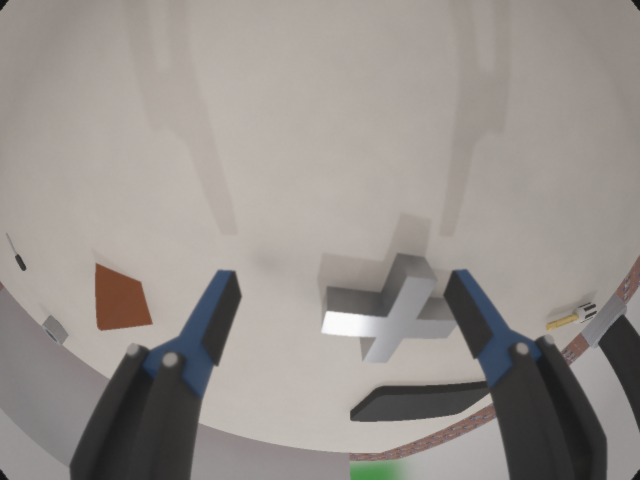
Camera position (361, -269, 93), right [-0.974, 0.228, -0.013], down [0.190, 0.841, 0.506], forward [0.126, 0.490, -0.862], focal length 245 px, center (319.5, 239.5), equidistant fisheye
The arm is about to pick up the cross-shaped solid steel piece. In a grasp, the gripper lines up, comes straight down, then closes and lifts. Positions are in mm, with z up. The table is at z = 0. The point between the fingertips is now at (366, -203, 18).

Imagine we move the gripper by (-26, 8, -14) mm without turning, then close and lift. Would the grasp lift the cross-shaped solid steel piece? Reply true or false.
true

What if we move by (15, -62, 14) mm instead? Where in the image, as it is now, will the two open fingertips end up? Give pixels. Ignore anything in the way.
(124, 165) and (426, 151)

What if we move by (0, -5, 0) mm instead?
(234, 274) and (448, 274)

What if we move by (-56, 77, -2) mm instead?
(384, 360) and (501, 342)

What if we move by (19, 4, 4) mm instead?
(204, 301) and (409, 304)

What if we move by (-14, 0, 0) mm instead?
(268, 279) and (473, 275)
